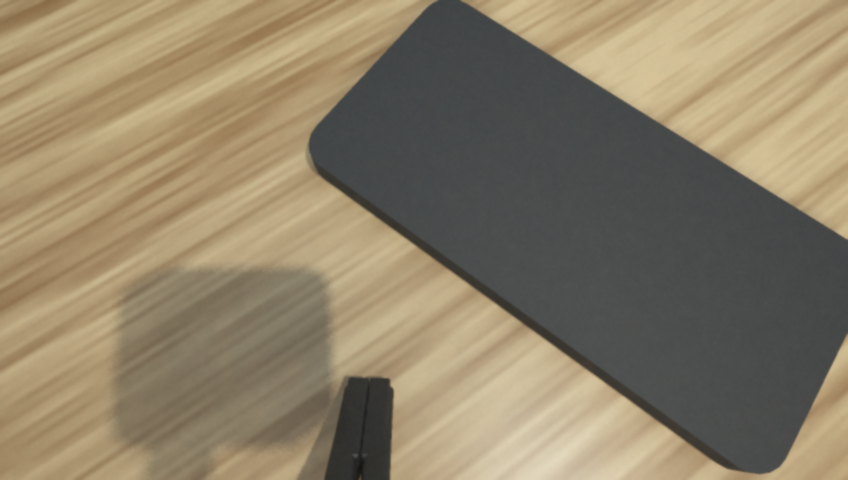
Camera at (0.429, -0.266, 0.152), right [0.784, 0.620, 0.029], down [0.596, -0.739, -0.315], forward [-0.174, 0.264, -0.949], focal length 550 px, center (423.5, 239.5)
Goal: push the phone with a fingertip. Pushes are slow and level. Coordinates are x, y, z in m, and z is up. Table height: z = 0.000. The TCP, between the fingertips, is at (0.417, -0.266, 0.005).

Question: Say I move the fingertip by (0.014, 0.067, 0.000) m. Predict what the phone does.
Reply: It slides along with almost no turn.

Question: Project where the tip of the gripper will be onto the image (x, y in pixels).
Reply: (559, 230)

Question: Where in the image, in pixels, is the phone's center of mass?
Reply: (578, 209)

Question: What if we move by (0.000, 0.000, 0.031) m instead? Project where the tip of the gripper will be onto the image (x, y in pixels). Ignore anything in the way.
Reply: (359, 379)
